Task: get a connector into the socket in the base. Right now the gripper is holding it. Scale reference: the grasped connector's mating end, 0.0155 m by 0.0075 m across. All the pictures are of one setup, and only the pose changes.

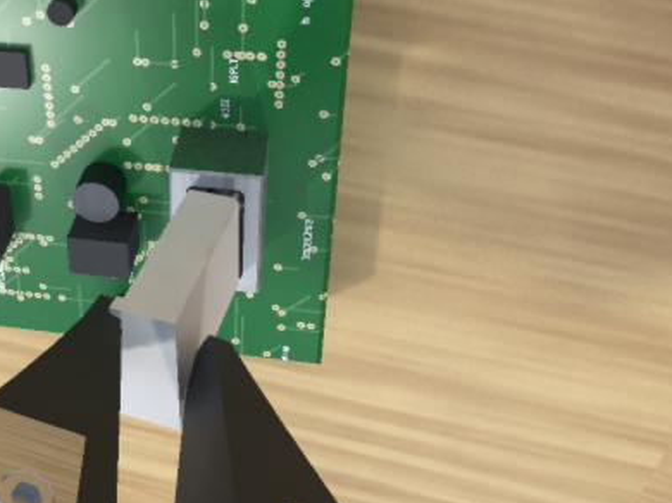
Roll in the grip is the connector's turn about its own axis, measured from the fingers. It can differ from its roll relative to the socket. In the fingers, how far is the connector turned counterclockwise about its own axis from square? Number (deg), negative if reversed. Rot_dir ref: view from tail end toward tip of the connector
29
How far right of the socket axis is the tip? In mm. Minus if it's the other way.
0.0
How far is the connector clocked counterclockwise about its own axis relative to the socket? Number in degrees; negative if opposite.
1
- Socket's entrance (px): (214,234)
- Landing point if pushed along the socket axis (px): (214,233)

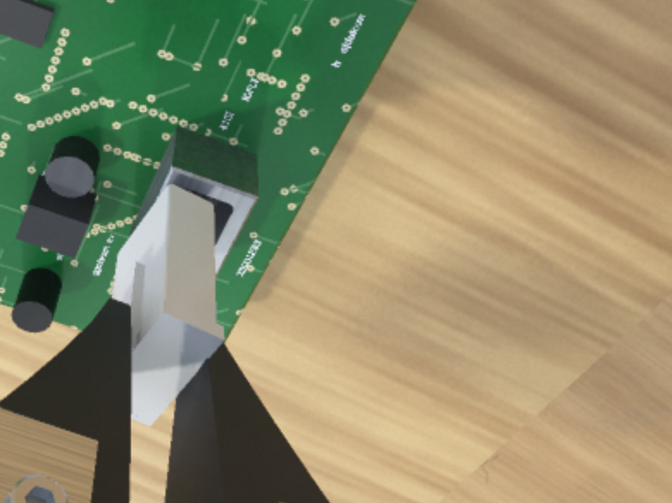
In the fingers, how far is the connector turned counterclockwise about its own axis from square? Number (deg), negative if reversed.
-5
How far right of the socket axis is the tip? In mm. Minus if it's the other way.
-3.5
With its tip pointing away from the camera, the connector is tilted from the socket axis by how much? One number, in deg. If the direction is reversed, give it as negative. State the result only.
-1
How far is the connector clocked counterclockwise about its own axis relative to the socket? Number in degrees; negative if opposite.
-10
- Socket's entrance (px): (188,238)
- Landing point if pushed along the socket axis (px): (165,223)

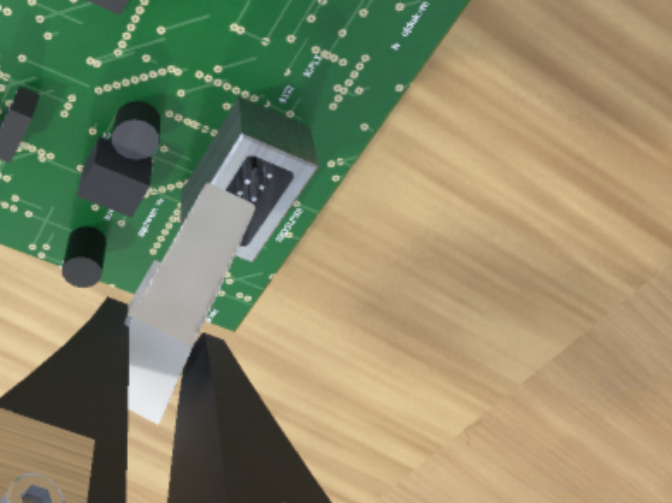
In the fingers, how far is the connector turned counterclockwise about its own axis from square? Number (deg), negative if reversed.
12
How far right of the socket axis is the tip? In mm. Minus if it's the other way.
-4.6
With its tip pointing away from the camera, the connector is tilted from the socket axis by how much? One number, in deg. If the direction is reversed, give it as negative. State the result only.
-3
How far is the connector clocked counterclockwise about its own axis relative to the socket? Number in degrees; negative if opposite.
10
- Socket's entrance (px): (247,202)
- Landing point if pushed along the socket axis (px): (216,181)

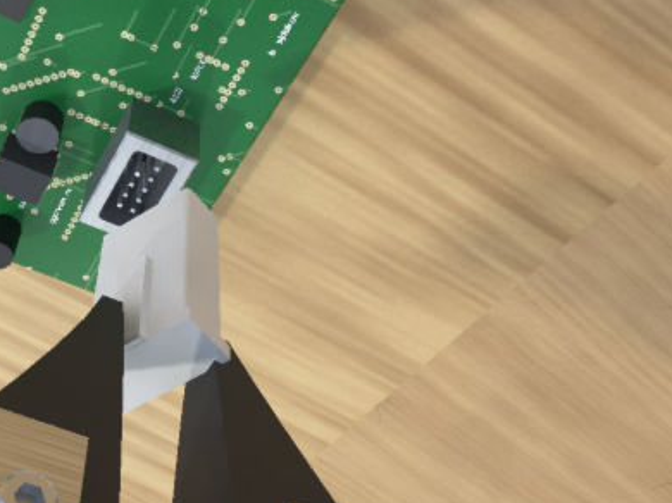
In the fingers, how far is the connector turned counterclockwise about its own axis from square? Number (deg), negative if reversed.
-28
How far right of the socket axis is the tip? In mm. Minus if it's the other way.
4.2
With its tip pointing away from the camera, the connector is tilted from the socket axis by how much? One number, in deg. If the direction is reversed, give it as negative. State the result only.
1
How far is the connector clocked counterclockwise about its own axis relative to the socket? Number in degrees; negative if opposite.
-28
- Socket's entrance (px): (137,193)
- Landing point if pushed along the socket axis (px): (167,144)

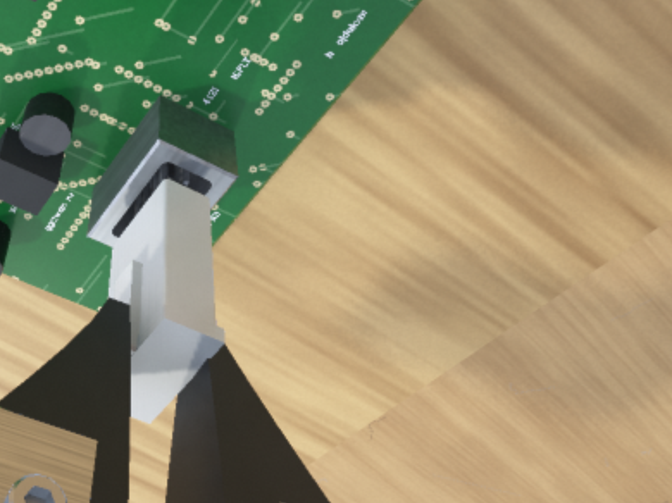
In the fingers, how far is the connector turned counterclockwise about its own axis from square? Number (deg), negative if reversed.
-5
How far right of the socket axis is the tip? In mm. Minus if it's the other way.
0.0
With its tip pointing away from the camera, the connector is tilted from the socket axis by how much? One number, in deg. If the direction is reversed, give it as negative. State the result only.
0
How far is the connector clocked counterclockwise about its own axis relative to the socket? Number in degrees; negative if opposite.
0
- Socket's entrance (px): (160,209)
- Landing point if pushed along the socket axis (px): (160,209)

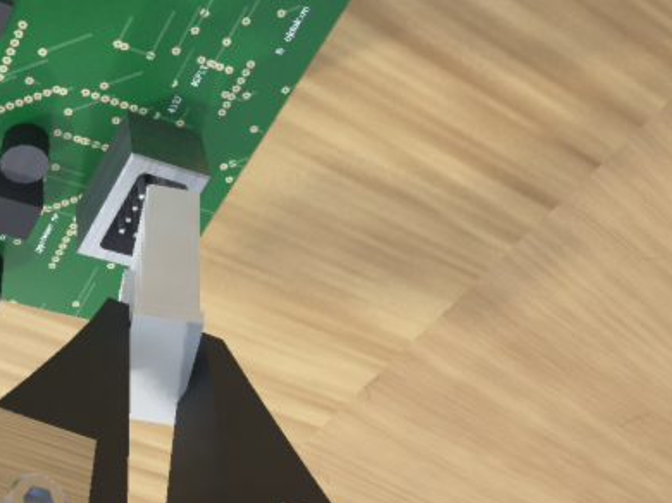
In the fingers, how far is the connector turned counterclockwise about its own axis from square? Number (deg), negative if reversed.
15
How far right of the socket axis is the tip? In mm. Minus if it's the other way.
2.9
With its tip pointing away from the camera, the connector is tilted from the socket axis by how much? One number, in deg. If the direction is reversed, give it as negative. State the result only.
4
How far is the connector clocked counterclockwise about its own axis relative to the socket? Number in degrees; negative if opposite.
15
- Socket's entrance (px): (143,217)
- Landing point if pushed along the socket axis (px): (159,191)

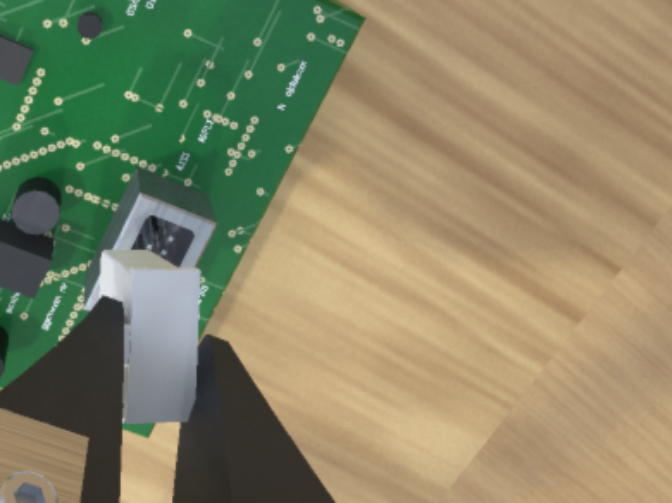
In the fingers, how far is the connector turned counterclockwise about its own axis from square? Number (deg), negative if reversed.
19
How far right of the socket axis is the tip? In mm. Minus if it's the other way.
-4.4
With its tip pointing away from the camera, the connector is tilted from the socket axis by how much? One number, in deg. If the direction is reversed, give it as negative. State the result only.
19
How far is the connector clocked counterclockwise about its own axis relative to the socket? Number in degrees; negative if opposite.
19
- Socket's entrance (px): (150,267)
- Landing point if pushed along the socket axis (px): (122,274)

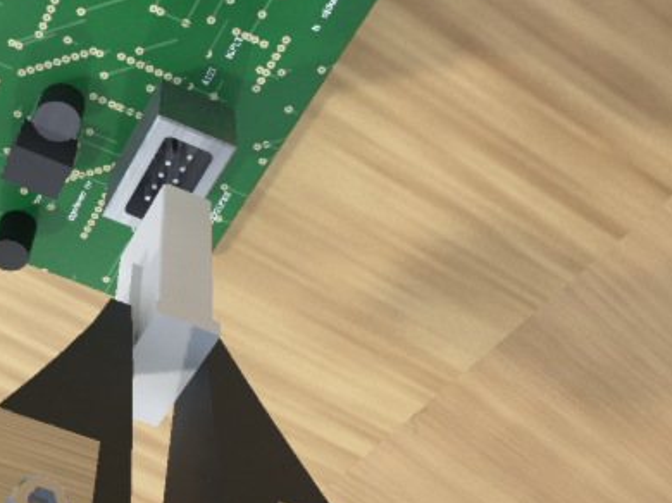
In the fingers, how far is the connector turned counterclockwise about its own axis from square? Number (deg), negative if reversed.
0
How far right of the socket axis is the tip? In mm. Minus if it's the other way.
0.0
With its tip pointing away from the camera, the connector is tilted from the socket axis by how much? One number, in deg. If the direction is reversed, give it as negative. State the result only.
0
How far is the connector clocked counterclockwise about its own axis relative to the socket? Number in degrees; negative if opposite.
0
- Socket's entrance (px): (167,184)
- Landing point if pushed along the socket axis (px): (167,184)
